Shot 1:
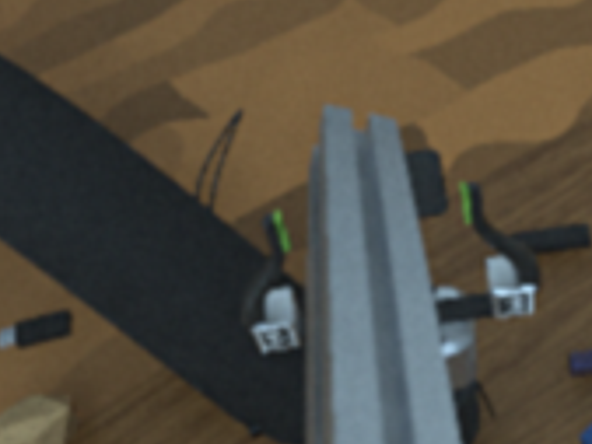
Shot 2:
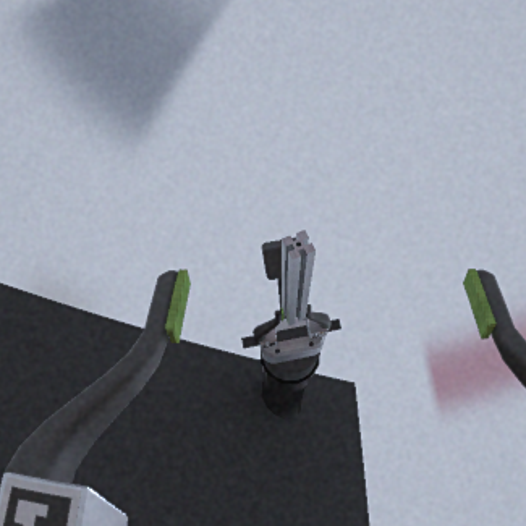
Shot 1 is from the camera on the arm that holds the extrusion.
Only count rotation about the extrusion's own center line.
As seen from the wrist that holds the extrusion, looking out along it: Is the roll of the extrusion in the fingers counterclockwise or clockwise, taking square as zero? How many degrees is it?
clockwise, 12°

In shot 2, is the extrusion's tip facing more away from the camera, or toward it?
toward

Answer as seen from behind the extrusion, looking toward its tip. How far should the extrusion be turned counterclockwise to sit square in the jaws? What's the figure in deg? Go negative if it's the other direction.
+12
